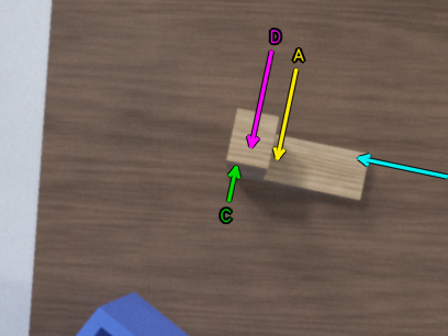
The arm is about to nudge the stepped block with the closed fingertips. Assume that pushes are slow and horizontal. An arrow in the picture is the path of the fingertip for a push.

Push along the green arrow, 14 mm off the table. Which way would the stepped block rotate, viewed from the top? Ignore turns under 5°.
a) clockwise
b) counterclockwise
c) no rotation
a
